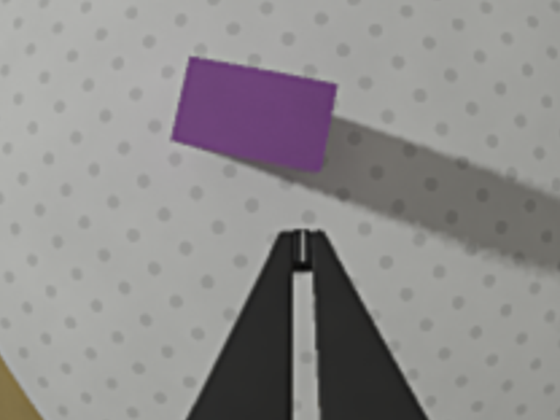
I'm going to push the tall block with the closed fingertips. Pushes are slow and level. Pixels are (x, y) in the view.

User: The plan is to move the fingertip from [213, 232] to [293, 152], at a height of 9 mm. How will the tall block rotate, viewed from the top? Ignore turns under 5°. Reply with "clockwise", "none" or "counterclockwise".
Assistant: counterclockwise
